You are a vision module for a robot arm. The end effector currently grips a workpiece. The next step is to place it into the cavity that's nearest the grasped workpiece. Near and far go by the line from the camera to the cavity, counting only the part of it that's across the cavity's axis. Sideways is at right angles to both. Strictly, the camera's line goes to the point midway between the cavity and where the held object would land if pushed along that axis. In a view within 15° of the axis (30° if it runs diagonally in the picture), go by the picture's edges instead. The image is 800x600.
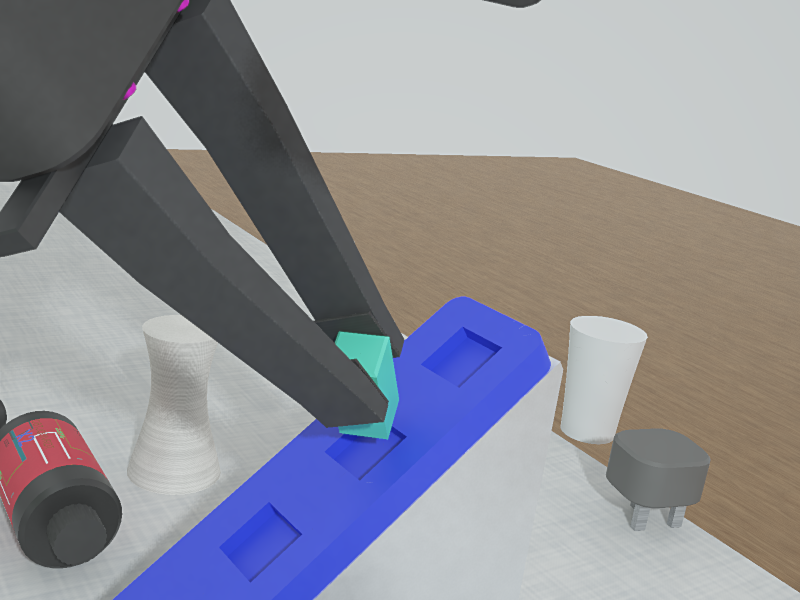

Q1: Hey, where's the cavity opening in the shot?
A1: (365, 444)
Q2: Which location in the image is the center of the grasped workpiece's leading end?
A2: (370, 417)
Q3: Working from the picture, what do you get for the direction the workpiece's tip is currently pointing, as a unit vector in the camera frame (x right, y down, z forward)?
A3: [0.09, 0.68, 0.72]
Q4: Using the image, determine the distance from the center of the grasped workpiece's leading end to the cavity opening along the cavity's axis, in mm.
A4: 7
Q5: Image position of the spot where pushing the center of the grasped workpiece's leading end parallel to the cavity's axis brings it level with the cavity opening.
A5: (378, 431)
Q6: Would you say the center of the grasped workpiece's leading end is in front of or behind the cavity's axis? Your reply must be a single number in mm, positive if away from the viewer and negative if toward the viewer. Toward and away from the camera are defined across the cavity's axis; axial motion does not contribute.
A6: +2
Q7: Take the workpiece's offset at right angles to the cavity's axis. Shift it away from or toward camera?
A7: Toward
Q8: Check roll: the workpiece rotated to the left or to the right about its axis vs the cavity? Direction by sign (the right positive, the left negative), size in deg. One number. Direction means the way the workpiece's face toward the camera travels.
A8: +35.9
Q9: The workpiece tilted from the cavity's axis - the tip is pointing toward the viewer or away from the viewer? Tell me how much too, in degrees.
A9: 12.4° away
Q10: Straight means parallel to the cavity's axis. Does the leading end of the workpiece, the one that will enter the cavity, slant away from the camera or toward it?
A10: away
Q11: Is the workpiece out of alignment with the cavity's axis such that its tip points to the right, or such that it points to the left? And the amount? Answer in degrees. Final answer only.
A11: 11.4° left
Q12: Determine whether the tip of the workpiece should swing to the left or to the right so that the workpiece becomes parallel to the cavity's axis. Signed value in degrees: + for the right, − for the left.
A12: +11.4
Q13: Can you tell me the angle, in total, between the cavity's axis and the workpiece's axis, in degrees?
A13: 16.8
